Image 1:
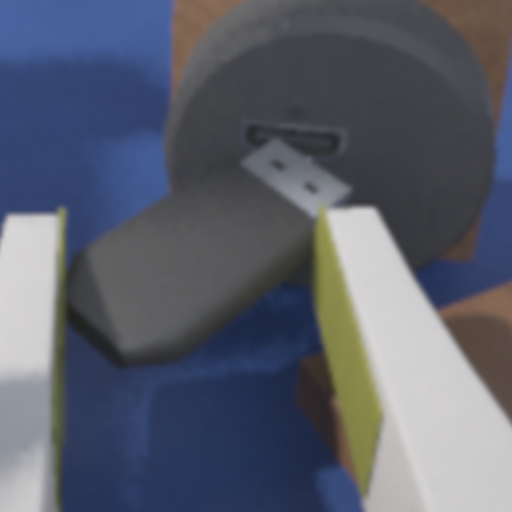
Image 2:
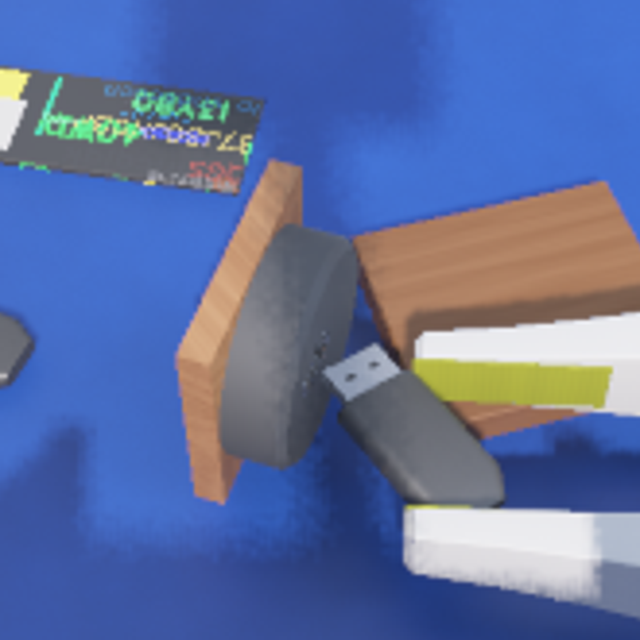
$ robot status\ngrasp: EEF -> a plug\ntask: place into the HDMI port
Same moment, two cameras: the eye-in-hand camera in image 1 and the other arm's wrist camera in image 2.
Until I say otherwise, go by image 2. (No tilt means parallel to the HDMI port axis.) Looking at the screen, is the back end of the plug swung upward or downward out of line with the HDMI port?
downward

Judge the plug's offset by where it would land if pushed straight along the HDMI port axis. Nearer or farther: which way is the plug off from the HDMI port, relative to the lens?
Farther

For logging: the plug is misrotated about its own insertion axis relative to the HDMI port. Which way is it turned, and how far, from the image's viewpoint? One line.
clockwise 8 degrees

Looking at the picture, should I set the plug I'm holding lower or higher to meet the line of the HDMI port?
lower

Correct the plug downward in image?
Yes

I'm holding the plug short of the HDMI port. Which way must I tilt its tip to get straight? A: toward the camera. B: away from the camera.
A

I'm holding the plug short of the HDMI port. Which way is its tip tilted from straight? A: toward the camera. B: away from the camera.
B

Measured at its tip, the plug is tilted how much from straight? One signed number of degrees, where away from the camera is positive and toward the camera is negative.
+17°
